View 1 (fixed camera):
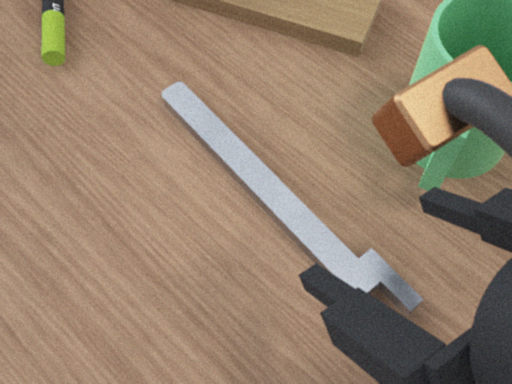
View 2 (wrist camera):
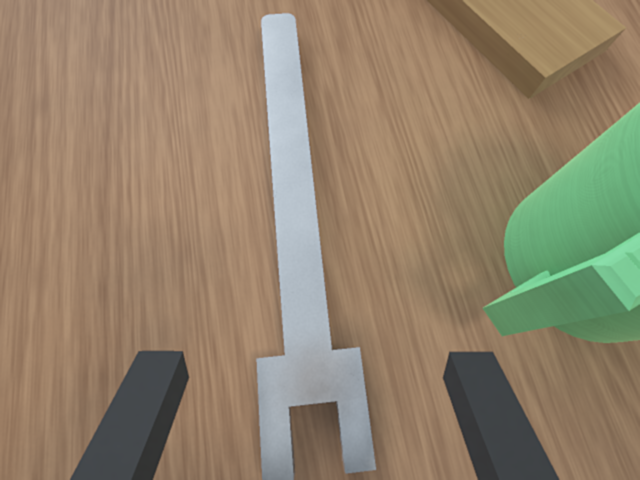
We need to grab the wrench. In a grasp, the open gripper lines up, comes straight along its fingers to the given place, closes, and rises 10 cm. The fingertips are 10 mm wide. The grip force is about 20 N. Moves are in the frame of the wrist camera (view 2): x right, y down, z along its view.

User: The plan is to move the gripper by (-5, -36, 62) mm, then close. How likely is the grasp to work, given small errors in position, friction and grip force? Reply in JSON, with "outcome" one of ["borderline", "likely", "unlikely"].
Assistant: {"outcome": "borderline"}
